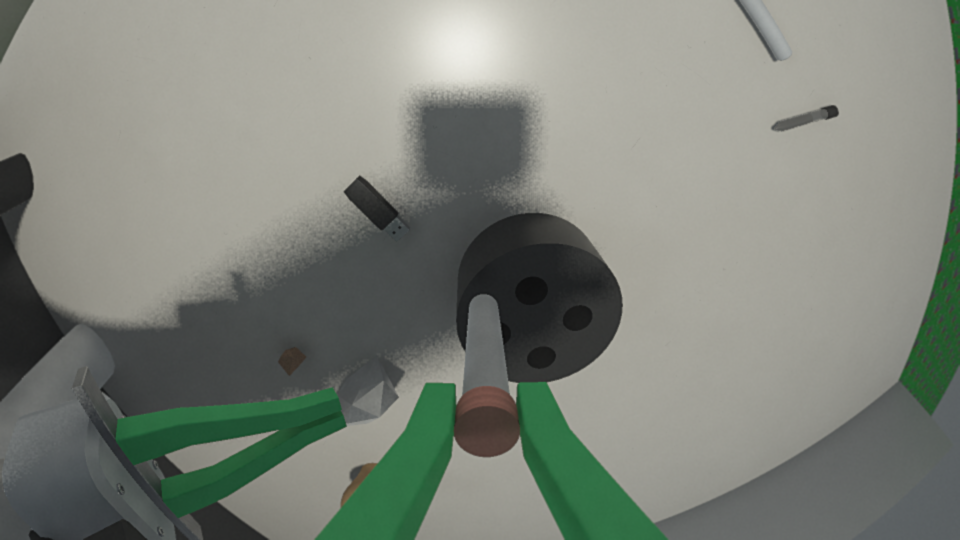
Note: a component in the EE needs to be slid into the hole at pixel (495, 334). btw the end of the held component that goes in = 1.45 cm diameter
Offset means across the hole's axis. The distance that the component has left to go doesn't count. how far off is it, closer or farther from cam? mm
closer, 30.5 mm
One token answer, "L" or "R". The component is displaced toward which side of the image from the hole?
L
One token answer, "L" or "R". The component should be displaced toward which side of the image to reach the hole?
R
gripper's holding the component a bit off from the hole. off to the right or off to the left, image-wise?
to the left
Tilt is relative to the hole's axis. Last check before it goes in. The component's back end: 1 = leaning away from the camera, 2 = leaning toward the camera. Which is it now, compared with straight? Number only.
2
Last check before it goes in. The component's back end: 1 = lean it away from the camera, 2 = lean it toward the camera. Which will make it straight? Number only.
1
